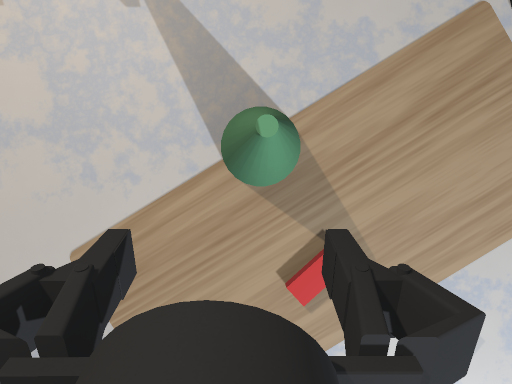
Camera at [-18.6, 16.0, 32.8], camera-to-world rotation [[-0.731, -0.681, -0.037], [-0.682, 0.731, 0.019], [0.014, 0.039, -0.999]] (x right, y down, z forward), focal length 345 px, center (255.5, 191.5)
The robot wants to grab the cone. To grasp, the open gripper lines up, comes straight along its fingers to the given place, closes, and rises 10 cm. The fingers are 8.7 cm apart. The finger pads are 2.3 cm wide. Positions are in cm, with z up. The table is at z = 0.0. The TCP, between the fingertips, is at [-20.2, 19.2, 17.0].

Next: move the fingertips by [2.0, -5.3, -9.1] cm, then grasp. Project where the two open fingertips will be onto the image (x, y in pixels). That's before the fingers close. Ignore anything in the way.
[206, 152] and [327, 153]

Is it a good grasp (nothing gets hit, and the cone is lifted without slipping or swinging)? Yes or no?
Yes
